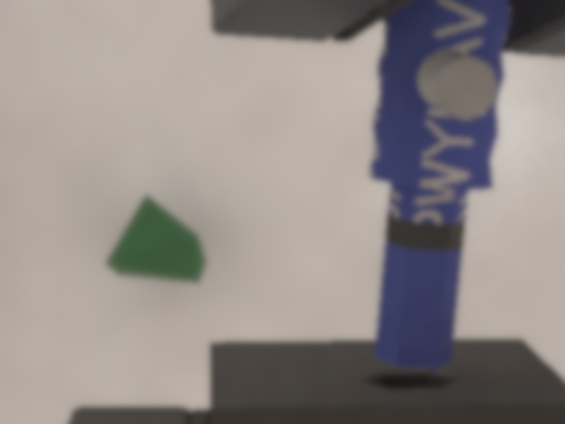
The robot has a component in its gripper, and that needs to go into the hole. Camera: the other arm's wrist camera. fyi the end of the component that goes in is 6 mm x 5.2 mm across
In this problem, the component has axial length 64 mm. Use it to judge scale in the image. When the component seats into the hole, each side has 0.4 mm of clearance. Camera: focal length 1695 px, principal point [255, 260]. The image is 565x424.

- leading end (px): [412, 360]
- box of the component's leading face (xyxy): [375, 351, 449, 369]
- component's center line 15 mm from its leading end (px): [431, 166]
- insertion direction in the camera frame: [0.01, 0.99, 0.13]
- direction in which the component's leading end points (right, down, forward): [-0.08, 0.98, 0.17]
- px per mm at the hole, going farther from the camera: 2.6
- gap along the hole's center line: 2 mm
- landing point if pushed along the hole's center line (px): [412, 380]
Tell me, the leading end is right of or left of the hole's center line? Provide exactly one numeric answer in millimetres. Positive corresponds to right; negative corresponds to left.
0
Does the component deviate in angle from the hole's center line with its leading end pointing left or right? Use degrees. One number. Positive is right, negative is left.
-5
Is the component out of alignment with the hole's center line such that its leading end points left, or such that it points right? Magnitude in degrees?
5° left
